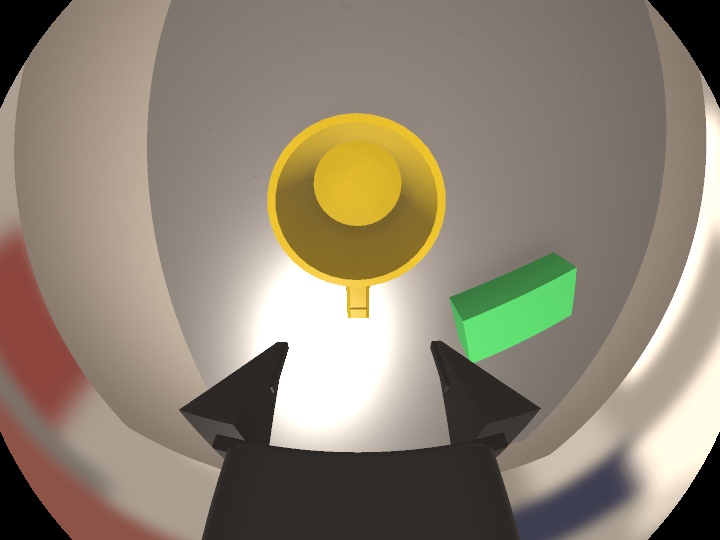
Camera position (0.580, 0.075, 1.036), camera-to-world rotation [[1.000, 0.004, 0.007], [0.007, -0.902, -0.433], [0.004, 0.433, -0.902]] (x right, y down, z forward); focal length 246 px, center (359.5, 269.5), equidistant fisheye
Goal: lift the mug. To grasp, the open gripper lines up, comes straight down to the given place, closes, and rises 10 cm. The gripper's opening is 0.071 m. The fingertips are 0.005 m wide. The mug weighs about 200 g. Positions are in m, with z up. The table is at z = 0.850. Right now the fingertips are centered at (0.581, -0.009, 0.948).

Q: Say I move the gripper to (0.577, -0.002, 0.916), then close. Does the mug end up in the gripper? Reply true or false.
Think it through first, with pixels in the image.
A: Open fingertips: (292, 299) and (412, 299)
Their height above the table: 0.066 m
Way in: clear.
The fingers overlap it by 0.014 m from their tips.
Width at the pads: 0.011 m
Once gripped, the pads press on it head-on.
Weight: about 200 g
Center of mass: (357, 200), 0.052 m horizontally from the middle of where it's gripped
The pads can hold that.
Answer: true
